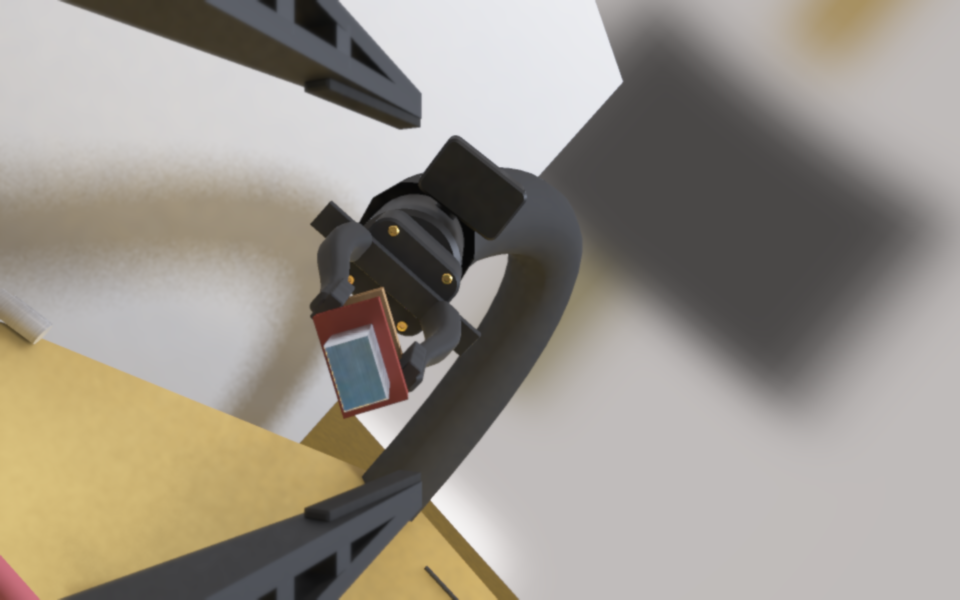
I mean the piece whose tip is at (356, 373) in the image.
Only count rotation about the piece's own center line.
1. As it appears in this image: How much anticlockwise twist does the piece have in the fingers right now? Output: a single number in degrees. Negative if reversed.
-32

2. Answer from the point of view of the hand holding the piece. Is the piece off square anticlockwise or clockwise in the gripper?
anticlockwise

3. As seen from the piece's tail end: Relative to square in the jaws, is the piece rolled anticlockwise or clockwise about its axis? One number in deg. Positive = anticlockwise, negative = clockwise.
32
